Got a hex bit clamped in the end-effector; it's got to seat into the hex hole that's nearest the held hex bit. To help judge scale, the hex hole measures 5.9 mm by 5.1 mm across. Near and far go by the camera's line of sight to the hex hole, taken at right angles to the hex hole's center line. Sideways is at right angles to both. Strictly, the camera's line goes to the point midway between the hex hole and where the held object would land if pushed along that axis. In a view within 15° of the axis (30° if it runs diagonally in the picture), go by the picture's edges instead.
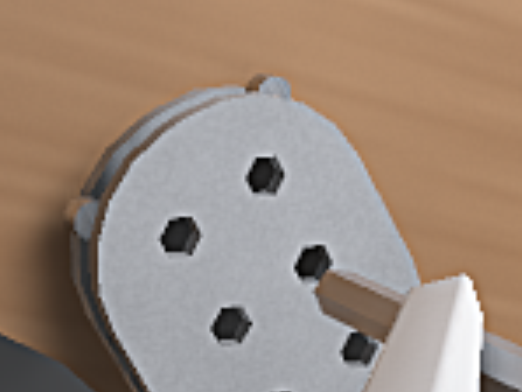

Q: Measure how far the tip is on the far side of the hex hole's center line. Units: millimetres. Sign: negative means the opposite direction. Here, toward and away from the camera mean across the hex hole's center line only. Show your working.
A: Tip at (334, 290), hex hole at (180, 237)
Gap along the axis ≈ 44.0 mm
Pushed straight in, it lands at (169, 214)
Its miss has a component of 20.3 px to the near side
Scale that way ≈ 7.08 px/mm
Offset = 20.3 / 7.08 = 2.9 mm
=> -2.9
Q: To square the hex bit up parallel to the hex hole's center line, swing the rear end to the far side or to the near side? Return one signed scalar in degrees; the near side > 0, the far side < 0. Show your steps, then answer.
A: If it were straight, the hex bit would be seen about 32° from end-on
It's seen about 29° from end-on
Its rear end leans 32 - 29 = 3° to the near side, so its tip points to the far side
=> -3
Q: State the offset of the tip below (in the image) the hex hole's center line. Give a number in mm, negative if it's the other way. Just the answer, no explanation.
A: -2.0
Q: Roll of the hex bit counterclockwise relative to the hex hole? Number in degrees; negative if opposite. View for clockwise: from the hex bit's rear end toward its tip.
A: -8
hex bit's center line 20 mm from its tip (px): (421, 332)
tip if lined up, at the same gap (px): (346, 317)
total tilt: 3 degrees
